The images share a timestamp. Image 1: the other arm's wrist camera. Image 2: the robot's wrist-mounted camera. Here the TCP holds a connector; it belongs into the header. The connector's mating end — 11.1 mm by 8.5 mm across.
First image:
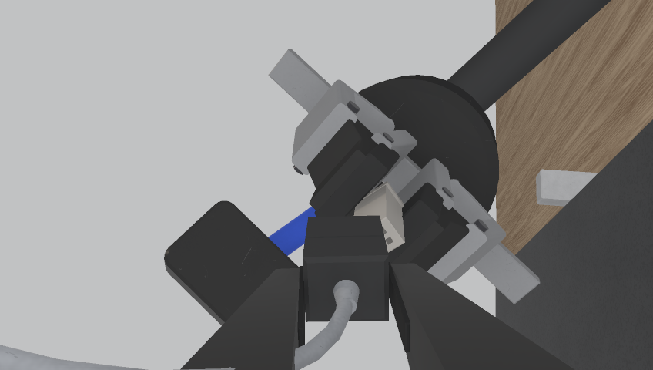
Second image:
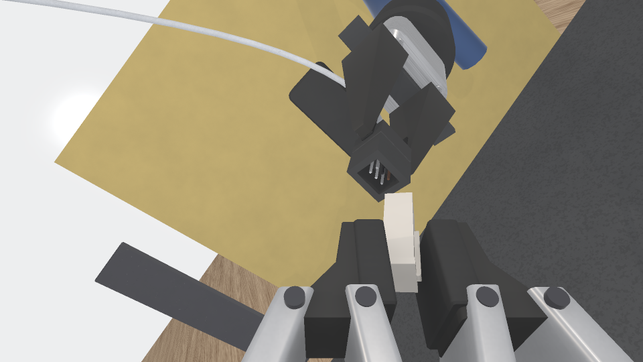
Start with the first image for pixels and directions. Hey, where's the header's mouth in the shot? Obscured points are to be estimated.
(344, 244)
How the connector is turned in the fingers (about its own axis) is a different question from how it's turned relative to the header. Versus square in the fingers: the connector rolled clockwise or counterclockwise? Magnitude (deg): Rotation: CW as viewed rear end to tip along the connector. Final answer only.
14 degrees counterclockwise
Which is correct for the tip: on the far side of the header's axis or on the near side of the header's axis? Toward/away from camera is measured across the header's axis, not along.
Far side
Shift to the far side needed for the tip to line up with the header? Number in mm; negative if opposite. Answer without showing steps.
-3.8
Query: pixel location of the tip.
(377, 241)
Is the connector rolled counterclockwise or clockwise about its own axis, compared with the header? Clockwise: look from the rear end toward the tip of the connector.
Clockwise
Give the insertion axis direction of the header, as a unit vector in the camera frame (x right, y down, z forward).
[-0.02, 0.28, -0.96]
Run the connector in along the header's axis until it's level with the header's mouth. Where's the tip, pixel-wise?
(380, 255)
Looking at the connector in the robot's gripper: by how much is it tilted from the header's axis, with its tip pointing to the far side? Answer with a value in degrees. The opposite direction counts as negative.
+1
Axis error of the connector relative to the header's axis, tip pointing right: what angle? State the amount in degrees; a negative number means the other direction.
-5
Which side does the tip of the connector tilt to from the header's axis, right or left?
Left
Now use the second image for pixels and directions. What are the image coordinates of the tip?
(399, 204)
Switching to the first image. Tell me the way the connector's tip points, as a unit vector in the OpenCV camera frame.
[-0.10, 0.30, -0.95]
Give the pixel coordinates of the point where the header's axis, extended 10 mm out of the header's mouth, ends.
(344, 229)
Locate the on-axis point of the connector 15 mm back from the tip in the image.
(378, 219)
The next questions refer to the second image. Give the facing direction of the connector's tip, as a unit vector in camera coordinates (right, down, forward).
[0.17, -0.63, 0.75]
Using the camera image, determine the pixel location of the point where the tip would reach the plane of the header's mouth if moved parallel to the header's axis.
(400, 189)
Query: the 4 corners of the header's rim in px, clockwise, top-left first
(356, 173), (377, 158), (399, 181), (379, 194)
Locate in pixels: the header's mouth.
(378, 177)
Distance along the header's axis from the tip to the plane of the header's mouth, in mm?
8.8 mm
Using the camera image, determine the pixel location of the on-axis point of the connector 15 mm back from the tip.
(399, 239)
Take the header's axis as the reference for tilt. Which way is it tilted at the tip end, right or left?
left
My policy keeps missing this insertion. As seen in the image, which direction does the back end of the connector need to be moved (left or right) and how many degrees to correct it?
Left, 2 degrees
